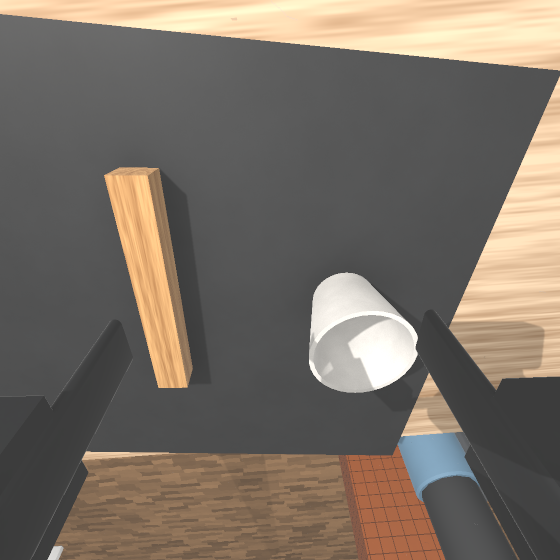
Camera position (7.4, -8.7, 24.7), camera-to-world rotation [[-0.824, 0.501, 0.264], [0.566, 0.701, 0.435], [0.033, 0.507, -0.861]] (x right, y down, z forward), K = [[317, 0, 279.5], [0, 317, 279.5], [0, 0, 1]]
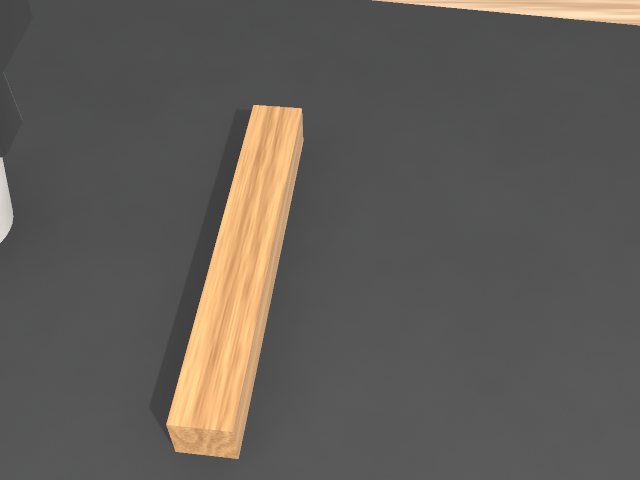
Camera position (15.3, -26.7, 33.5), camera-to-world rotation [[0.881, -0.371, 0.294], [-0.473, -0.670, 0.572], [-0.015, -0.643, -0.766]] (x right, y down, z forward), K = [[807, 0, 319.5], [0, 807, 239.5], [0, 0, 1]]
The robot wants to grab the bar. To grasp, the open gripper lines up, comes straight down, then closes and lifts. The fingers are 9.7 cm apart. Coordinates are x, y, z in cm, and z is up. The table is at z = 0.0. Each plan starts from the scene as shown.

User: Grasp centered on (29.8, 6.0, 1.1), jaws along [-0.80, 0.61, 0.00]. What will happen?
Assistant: It's held firmly, and lifts cleanly.

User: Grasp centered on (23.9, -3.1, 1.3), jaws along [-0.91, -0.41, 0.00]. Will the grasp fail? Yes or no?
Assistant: Yes

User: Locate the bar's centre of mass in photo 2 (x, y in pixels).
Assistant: (247, 257)

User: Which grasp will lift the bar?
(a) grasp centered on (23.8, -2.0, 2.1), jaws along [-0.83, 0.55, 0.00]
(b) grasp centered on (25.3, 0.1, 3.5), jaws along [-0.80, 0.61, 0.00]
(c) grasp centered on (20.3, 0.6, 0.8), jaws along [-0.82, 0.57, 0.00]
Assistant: (a)

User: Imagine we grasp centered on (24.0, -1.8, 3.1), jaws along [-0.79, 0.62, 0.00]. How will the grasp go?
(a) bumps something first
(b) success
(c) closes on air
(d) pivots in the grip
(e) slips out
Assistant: c

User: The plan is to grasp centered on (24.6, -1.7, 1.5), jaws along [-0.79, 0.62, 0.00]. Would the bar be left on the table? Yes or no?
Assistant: No

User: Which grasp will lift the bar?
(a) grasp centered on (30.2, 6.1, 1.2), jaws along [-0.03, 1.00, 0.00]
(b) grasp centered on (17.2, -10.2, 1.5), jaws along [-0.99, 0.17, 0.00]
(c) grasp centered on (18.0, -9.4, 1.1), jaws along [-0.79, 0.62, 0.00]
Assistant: (c)
